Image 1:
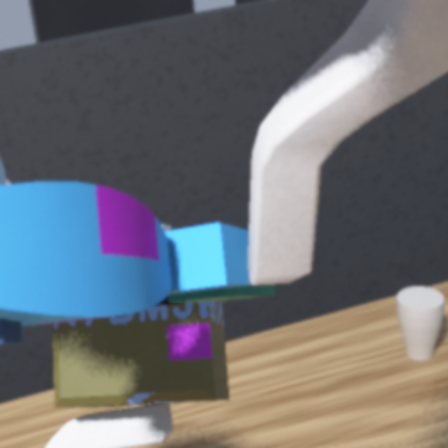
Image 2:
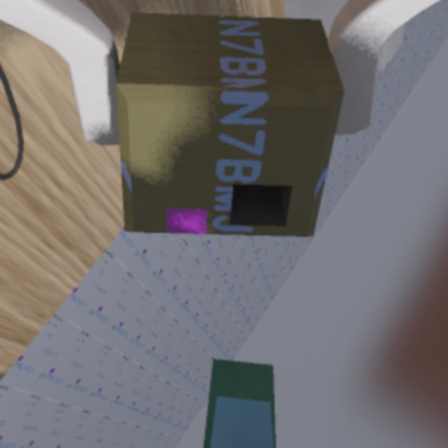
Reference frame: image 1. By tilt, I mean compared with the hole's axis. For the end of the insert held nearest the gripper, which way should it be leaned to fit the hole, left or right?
right

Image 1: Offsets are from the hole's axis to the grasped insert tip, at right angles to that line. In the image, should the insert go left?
Yes

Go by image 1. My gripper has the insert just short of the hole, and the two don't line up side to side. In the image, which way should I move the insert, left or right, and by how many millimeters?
Left, 19.5 mm

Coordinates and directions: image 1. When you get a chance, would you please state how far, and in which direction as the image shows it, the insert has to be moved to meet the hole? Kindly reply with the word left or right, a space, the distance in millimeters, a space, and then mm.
left 19.5 mm

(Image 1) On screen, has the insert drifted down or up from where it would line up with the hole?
Down

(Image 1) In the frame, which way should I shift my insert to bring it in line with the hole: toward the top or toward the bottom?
top

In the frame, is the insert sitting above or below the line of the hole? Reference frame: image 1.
Below

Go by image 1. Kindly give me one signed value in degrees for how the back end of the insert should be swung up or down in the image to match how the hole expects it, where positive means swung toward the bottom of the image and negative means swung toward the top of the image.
-7°

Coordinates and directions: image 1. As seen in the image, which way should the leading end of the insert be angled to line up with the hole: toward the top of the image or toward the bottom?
bottom
